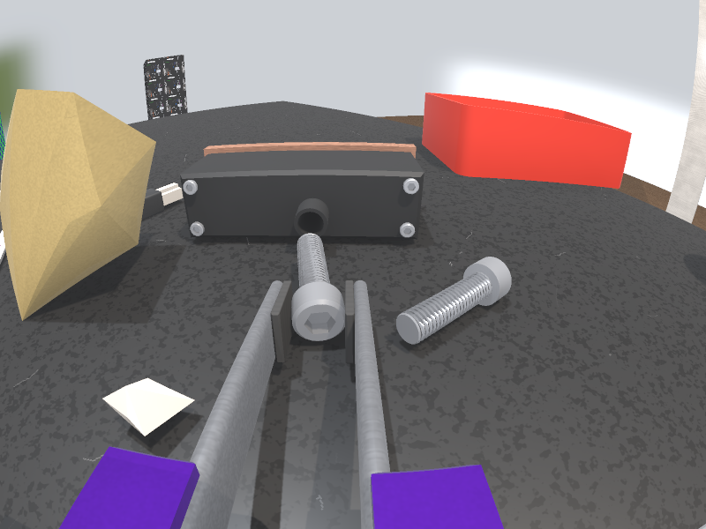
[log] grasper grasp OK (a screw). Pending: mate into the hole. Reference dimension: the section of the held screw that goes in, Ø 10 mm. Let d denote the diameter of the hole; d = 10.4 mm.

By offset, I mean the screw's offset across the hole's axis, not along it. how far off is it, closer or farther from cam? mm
farther, 4.6 mm
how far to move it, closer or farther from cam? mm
closer, 4.6 mm
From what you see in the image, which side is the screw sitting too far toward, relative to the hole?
The right
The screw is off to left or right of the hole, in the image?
Right
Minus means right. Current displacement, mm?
-1.4 mm
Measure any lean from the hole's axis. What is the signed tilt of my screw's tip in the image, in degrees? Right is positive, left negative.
-9.1°
